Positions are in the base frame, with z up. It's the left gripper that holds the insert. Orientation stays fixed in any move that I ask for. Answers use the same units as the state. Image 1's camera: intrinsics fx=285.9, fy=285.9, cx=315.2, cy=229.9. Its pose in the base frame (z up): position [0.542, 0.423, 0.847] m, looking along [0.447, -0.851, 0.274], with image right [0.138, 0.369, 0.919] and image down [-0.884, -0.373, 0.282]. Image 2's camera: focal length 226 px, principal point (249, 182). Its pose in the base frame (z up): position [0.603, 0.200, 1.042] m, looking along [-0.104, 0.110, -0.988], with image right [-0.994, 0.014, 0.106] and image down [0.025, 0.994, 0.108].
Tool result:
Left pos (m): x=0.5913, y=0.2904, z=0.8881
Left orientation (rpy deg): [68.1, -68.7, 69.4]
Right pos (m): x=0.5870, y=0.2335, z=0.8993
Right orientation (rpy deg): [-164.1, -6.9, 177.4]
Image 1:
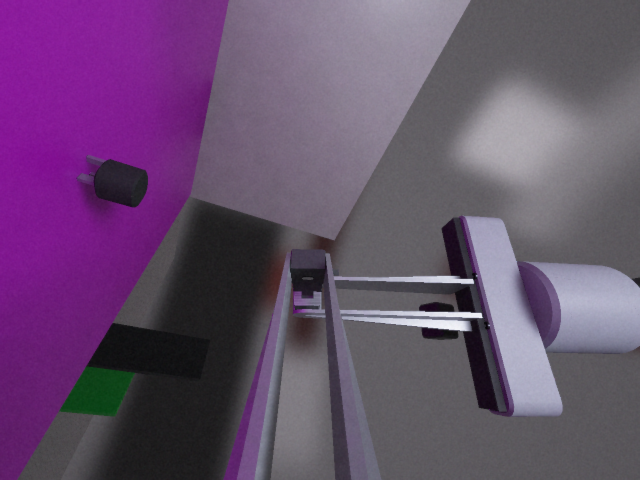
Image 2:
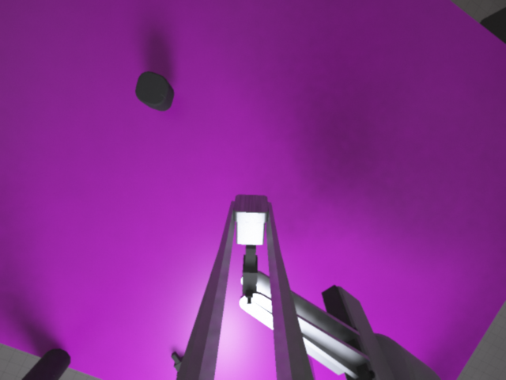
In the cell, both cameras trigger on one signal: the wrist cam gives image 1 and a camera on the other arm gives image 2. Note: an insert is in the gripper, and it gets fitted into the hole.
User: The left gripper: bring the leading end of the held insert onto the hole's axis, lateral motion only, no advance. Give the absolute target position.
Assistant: x=0.5920, y=0.2903, z=0.8880
